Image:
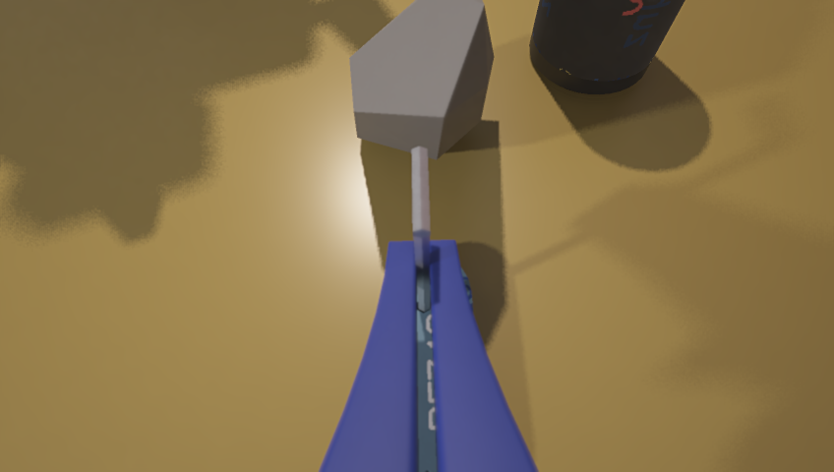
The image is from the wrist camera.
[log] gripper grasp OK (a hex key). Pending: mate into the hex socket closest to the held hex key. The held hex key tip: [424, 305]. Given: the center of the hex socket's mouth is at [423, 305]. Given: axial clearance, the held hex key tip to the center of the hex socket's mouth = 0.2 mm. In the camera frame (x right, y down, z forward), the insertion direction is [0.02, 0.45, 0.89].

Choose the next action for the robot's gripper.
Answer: It's lined up and straight, so guide it straight in.
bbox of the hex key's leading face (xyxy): [418, 300, 429, 311]
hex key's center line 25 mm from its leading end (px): [423, 273]
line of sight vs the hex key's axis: 18°
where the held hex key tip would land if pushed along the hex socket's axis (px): [424, 305]
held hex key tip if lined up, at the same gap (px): [423, 305]
